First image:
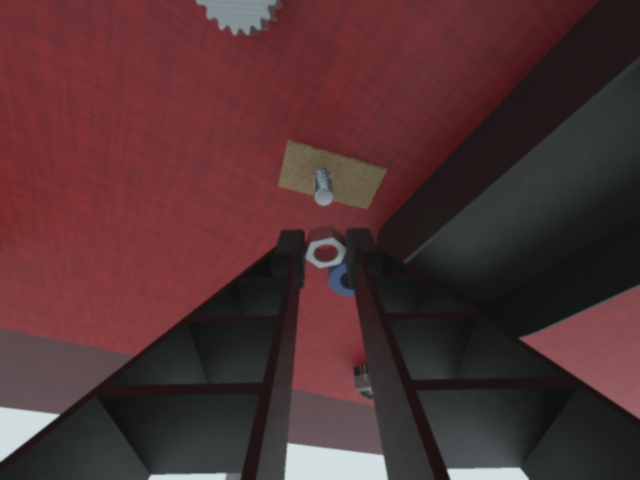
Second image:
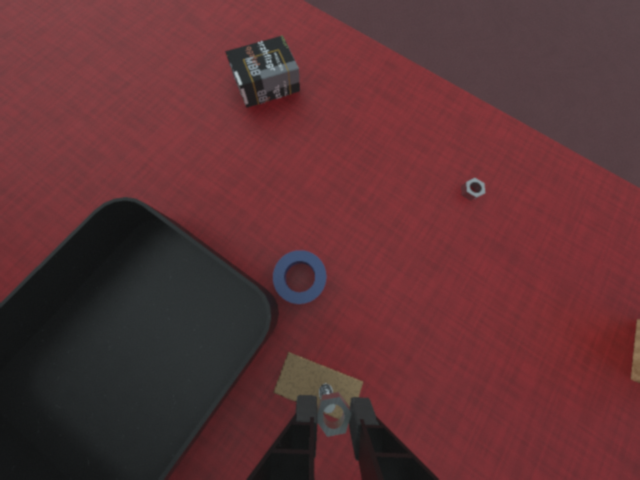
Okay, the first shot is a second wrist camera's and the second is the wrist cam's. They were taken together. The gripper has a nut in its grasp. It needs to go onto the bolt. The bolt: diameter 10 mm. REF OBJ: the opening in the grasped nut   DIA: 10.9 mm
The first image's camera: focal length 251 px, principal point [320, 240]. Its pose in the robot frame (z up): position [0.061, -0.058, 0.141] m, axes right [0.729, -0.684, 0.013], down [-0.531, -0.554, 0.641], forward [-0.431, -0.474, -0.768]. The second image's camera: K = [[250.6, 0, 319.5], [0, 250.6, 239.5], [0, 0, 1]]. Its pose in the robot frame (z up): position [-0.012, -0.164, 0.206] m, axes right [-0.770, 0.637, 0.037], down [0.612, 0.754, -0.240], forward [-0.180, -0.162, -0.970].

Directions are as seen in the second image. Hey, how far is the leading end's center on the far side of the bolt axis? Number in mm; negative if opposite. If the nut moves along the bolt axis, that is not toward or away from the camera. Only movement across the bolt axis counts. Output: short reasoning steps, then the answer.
The second image: leading end at [332, 410], bolt at [328, 404]
The first image: leading end at [324, 240], bolt at [324, 197]
Let g be the gap along the axis, d the offset away from the second image's camera, and s the offset to the right in the second image
s ≈ 2.1 mm
In the second image it looks 2.7 mm out along the axis: 0.34 g + 0.94 d - 0.02 s = 2.7
In the first image it looks 18.8 mm out along the axis: 0.51 g - 0.84 d + 0.18 s = 18.8
Solving: g = 25.6 mm, d = -6.4 mm
=> -6.4
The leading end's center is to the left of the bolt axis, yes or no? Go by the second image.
no
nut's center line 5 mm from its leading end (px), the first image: [325, 248]
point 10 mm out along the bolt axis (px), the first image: [324, 208]
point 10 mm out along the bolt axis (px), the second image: [329, 411]
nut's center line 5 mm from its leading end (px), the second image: [333, 413]
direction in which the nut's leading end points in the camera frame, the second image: [0.01, 0.27, 0.96]
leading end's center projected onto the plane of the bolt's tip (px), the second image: [329, 392]
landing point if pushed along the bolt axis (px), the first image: [323, 209]
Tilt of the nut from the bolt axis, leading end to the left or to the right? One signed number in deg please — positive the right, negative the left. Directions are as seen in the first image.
-3
